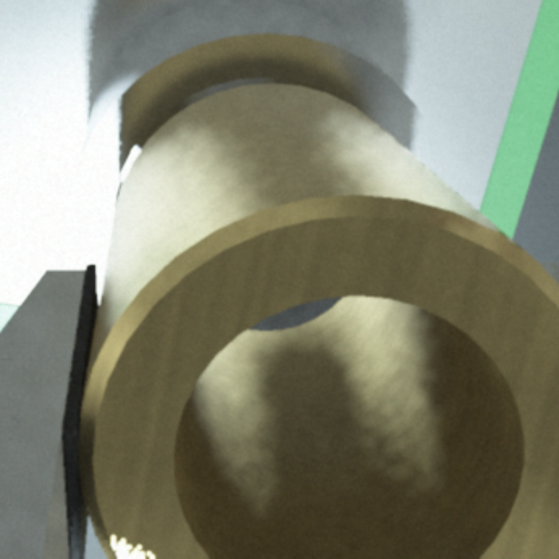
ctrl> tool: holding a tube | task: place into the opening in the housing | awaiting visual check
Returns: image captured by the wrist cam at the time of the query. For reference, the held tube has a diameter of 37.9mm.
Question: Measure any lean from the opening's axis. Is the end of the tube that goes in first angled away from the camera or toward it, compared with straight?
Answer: away
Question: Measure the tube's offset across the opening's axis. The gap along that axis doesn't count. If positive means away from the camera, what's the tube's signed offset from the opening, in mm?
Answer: -1.6 mm
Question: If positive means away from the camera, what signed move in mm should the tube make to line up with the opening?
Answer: +1.6 mm
